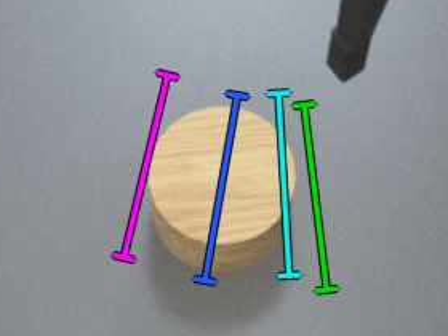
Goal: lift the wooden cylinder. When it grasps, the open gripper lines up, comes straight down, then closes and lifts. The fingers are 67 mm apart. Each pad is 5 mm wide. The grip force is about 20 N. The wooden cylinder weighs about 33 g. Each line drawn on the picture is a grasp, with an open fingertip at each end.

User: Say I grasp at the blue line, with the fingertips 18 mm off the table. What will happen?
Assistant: It's held firmly, and lifts cleanly.
